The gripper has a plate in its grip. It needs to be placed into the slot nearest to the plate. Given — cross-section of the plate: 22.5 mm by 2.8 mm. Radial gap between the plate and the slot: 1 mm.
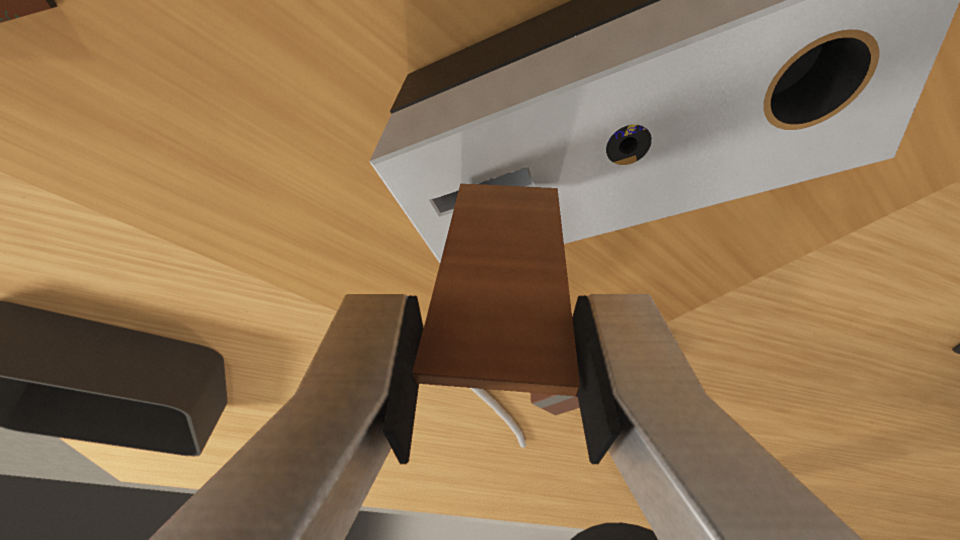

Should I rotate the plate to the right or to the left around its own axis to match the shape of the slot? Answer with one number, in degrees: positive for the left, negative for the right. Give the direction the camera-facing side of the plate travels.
22.1

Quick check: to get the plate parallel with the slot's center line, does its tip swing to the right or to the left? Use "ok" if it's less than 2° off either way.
Left

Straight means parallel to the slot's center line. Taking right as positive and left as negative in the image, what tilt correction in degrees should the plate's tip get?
-3.2°

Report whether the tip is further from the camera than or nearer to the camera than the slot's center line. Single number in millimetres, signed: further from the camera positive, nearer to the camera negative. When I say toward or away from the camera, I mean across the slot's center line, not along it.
-2.1

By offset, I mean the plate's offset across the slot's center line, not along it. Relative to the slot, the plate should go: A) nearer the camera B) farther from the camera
B

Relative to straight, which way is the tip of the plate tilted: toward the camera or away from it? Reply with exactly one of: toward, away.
away

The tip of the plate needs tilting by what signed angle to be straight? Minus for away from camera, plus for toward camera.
+3.0°

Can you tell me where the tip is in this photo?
[508, 190]

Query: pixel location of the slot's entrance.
[480, 193]

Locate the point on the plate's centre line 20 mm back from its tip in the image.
[504, 245]

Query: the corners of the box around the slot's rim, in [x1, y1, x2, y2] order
[431, 169, 532, 214]

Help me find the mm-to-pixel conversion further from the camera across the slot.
3.5

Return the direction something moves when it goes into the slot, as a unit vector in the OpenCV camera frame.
[0.03, -0.72, 0.69]

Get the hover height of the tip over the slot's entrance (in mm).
1.7

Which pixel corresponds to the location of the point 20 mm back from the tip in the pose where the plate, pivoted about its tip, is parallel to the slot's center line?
[509, 249]

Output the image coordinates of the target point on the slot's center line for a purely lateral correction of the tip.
[480, 197]

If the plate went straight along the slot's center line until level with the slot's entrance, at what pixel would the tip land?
[508, 186]
